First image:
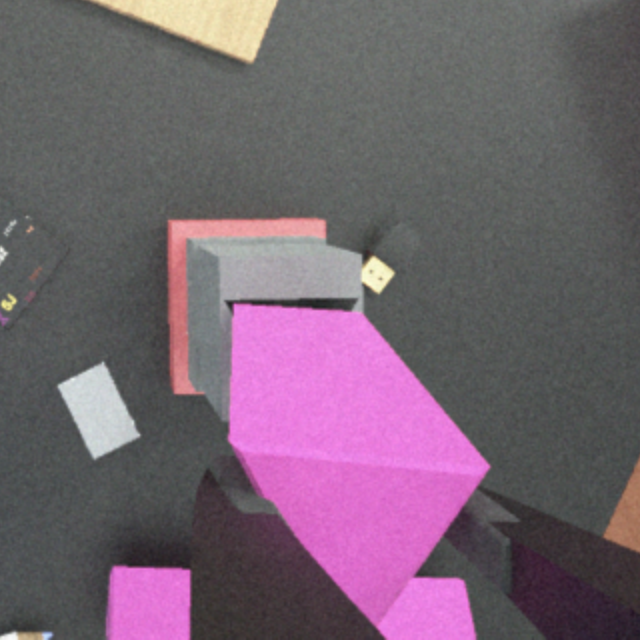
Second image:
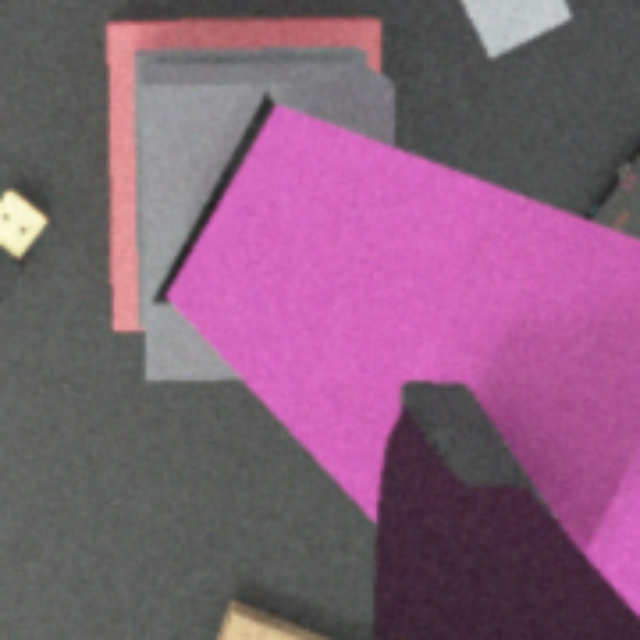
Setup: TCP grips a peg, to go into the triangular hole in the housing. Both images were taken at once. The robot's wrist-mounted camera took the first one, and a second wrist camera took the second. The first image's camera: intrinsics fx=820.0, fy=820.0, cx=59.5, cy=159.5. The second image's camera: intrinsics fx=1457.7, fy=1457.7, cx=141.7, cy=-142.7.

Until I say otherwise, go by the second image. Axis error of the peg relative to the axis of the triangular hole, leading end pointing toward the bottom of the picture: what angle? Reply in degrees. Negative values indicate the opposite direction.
0

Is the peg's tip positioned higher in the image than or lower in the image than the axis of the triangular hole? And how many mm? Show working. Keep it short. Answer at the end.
Leading end at (272, 229), triangular hole at (270, 230)
Gap along the axis ≈ 4.1 mm
Pushed straight in, it lands at (270, 225)
Its miss has a component of 4.9 px toward the top of the picture
Scale that way ≈ 5.03 px/mm
Offset = 4.9 / 5.03 = 1.0 mm
=> 1.0 mm higher

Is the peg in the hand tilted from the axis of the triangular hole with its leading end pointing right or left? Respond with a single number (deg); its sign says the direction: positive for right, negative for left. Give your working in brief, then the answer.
Leading end at (272, 229)
50 mm back along its center line: (362, 289)
If it were straight, that would be at (298, 293)
The difference has a component of 64.2 px right
At about 6.08 px/mm, that's 64.2 / 6.08 = 10.6 mm
Its tail end leans asin(10.6 / 50) = 12° that way, so its leading end points left
=> -12

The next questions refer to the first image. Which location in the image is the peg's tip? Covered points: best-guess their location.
(295, 343)

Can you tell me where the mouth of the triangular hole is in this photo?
(292, 337)

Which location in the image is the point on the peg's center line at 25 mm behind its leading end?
(300, 359)

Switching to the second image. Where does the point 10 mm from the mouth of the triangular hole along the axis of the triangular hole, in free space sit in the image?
(274, 241)

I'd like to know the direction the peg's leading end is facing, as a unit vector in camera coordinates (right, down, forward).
[-0.21, 0.05, 0.98]

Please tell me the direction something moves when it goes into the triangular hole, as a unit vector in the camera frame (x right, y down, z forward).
[0.00, 0.05, 1.00]

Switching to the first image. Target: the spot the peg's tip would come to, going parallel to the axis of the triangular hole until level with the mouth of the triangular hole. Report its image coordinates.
(291, 340)

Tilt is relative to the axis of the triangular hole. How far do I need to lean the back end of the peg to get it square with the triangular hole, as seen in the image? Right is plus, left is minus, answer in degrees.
12°

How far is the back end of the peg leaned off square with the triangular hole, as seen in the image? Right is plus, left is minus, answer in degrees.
-12°

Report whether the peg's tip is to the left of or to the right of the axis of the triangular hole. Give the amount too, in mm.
0.1 mm left
